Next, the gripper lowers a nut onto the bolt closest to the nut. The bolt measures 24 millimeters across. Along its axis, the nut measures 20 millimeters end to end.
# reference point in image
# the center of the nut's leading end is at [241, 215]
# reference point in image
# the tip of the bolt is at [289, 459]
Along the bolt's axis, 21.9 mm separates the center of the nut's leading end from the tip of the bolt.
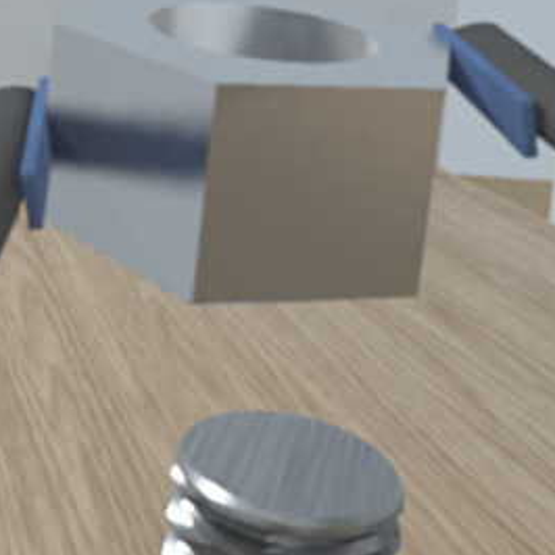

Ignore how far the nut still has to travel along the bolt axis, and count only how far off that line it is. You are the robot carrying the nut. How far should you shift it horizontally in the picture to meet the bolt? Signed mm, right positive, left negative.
+8 mm
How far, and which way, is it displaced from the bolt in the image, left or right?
8 mm left
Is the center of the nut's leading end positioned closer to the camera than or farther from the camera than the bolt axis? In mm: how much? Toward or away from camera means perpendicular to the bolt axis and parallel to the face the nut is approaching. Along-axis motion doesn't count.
5 mm farther
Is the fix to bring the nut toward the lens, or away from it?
Toward the lens, 5 mm.
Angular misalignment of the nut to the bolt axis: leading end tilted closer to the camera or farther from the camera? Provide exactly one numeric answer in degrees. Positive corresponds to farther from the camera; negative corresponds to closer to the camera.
8.2
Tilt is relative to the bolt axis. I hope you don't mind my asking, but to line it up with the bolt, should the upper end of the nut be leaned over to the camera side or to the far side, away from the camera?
Far side
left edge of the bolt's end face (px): [184, 439]
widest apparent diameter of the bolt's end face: 218 px
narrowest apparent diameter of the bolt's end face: 98 px
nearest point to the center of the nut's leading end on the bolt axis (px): [316, 240]
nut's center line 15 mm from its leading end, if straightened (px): [258, 76]
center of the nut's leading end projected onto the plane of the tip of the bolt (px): [214, 422]
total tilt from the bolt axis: 8.2 degrees
